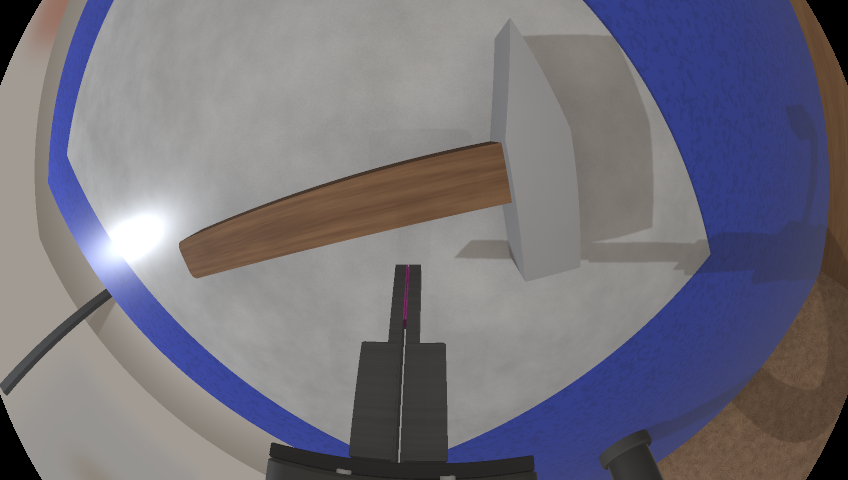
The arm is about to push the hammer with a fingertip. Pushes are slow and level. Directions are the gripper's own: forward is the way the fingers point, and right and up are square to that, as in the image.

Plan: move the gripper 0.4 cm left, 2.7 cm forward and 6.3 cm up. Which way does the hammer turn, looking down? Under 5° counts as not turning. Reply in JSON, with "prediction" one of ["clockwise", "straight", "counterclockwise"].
{"prediction": "clockwise"}

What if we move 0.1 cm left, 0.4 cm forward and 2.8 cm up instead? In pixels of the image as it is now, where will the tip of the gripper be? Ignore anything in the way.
[403, 224]
